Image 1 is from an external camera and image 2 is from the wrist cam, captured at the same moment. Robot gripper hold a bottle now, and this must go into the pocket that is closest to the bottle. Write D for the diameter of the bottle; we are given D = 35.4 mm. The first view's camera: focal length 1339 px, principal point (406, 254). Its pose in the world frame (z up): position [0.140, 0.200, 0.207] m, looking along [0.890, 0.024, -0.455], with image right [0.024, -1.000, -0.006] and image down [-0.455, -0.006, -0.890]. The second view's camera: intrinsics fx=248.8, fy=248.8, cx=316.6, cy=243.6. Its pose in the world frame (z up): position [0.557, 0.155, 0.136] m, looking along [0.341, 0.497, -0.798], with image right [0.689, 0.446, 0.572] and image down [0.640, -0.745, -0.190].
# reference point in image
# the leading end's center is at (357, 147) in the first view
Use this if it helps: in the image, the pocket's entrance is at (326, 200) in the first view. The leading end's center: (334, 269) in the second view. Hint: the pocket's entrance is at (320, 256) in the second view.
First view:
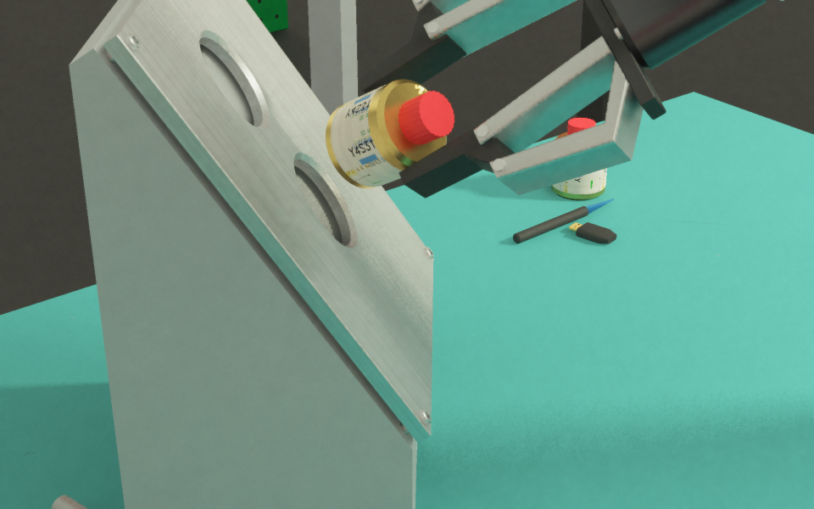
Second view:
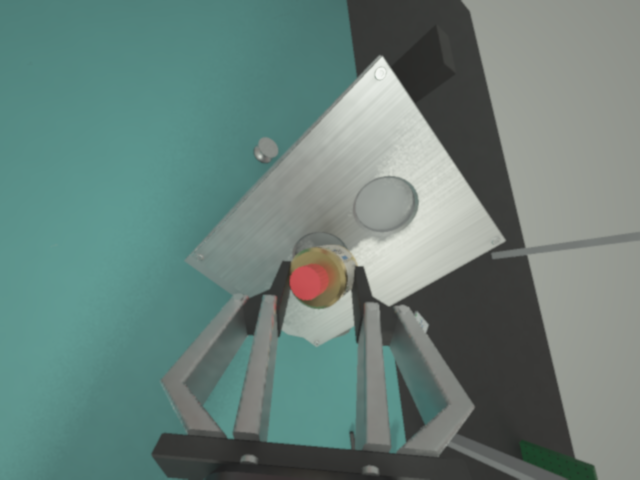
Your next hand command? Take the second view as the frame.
Tilt the bottle's rear end 20° right and 27° farther from the camera, pivoting on its leading end. Move the bottle 10.4 mm left and 5.0 mm farther from the camera. Then guide it straight in.

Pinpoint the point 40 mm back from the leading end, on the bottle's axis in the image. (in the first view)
(423, 119)

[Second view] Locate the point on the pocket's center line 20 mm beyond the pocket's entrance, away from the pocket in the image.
(319, 272)

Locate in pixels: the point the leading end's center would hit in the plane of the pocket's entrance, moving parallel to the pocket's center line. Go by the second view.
(334, 252)

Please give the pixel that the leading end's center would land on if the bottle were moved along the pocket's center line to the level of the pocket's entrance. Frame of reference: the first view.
(311, 175)

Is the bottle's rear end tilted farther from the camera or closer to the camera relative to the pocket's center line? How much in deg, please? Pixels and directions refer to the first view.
Closer, 33°

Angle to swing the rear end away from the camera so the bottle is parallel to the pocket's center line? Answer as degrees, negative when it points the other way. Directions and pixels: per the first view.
33
